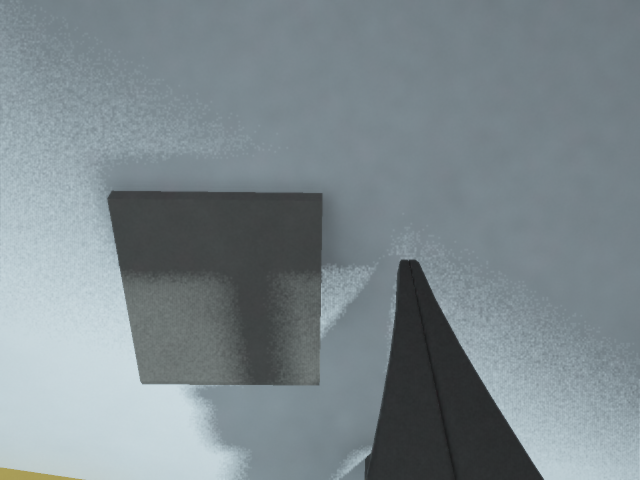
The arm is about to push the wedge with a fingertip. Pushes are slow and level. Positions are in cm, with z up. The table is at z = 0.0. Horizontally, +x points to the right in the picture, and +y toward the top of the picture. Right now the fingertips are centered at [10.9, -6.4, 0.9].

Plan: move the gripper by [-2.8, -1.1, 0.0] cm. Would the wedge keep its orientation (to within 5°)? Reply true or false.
true

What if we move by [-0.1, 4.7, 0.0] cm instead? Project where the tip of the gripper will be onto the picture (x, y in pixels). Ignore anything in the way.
[442, 82]
